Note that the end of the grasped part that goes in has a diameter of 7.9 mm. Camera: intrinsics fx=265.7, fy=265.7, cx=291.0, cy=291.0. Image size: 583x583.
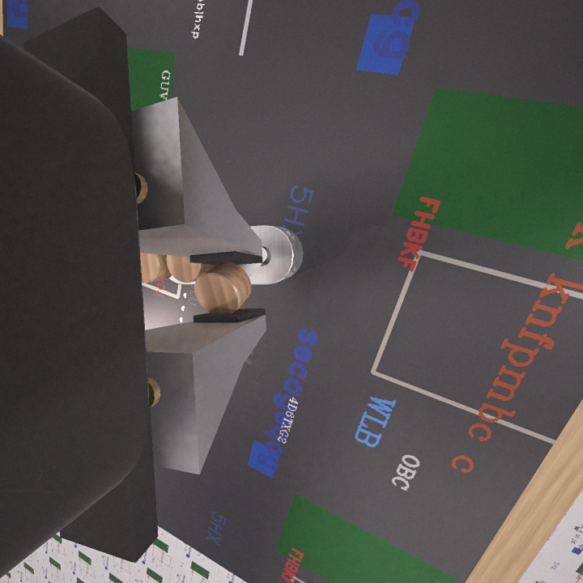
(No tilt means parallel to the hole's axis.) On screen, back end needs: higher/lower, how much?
Higher, 18°
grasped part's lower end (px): x=259, y=254
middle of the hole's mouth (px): x=261, y=256
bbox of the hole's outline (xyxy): [252, 246, 271, 265]
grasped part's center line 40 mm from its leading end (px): x=218, y=294
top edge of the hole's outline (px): x=260, y=246
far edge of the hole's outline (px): x=253, y=257
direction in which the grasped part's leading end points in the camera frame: [0.26, -0.47, 0.84]
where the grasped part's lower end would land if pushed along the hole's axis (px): x=261, y=253
